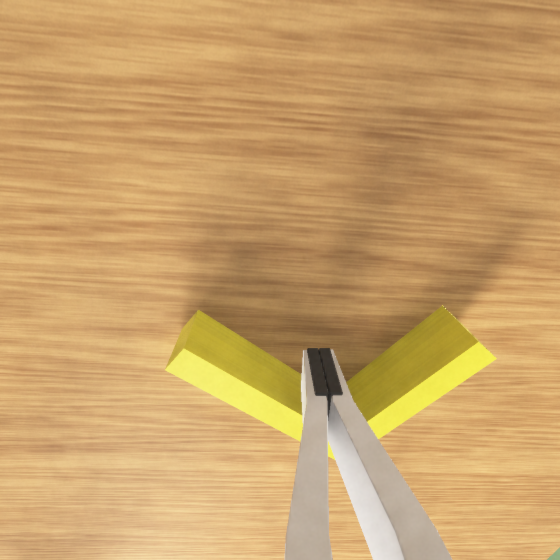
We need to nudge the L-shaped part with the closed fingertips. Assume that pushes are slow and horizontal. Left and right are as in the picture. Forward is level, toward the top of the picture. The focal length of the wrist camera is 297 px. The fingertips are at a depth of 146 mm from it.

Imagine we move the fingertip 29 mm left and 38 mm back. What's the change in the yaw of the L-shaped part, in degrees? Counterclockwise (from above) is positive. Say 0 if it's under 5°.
18

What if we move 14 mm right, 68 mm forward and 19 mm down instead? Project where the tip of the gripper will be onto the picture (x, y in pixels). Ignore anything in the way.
(349, 222)

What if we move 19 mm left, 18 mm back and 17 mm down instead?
(277, 372)
